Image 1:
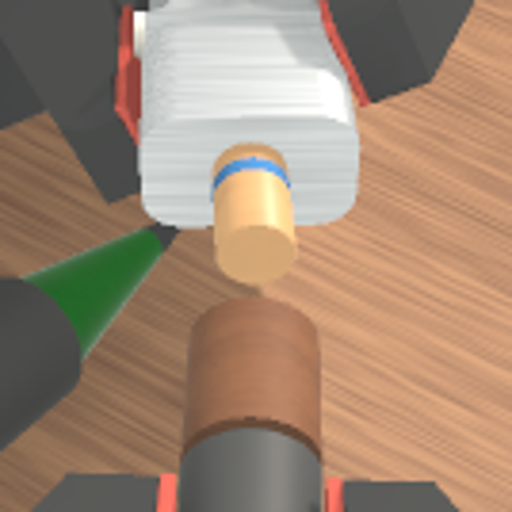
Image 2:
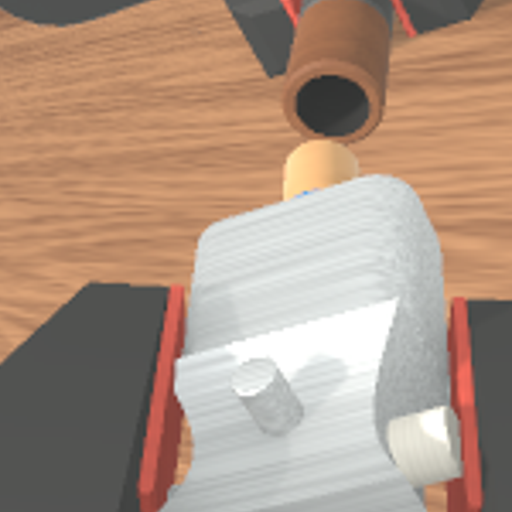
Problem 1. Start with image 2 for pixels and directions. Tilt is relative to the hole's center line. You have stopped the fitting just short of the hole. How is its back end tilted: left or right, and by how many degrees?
Right, 4°

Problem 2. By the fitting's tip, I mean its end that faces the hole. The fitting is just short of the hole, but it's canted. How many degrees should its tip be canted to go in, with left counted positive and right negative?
-4°

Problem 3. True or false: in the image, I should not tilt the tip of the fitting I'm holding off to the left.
True
